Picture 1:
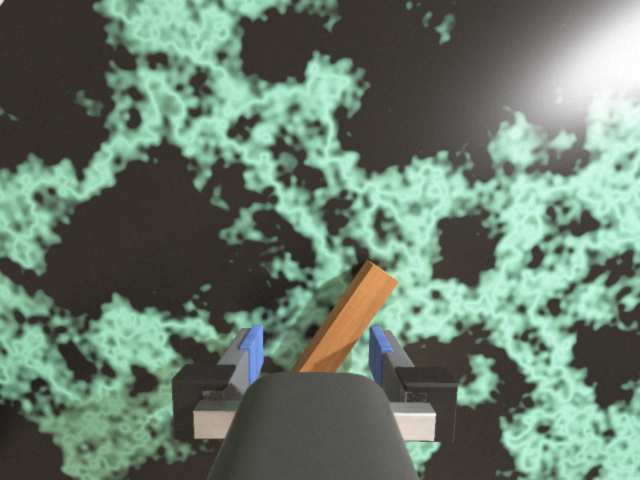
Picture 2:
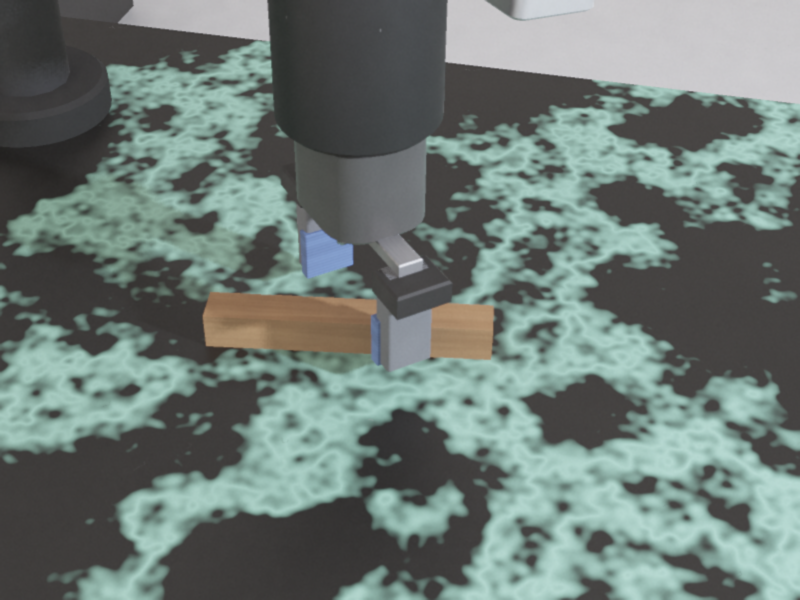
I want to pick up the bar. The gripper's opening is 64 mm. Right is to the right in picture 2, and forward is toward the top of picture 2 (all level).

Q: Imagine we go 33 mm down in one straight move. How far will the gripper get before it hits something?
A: About 12 mm
